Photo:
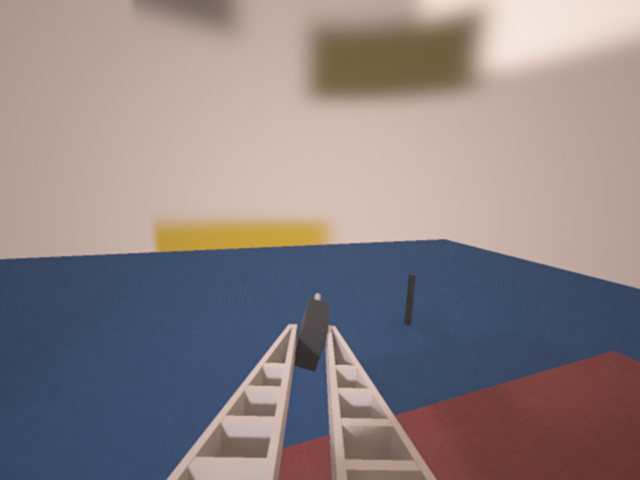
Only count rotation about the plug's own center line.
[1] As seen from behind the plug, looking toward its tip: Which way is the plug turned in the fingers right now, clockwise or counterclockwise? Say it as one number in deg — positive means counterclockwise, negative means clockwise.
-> -14
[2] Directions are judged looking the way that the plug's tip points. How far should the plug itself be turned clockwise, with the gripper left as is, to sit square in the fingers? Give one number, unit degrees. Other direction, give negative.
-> -14
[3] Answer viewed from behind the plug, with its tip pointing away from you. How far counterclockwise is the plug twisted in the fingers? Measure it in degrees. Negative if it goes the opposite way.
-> -14
